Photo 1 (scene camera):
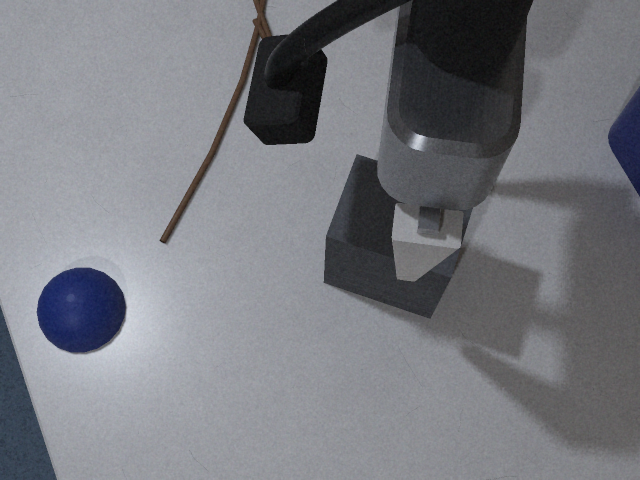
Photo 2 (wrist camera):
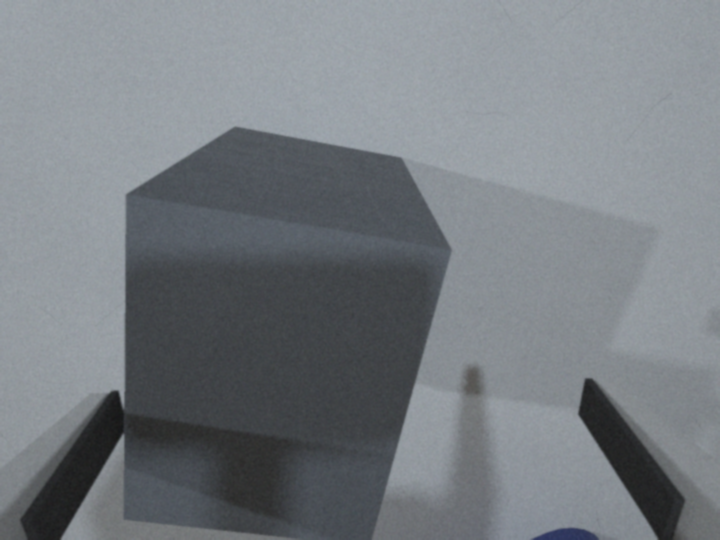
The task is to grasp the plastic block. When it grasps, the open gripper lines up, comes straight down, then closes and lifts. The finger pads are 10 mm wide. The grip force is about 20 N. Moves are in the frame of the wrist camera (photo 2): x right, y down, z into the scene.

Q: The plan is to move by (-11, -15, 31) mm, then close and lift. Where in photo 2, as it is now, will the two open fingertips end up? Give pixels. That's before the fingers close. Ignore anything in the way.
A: (136, 324) and (495, 315)

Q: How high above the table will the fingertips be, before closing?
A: 48 mm

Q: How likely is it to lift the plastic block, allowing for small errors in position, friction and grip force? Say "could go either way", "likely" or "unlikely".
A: likely

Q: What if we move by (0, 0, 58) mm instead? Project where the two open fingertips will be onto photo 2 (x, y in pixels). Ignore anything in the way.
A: (204, 360) and (505, 353)

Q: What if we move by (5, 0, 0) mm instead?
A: (148, 407) and (604, 395)

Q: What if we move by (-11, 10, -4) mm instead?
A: (66, 457) and (538, 443)
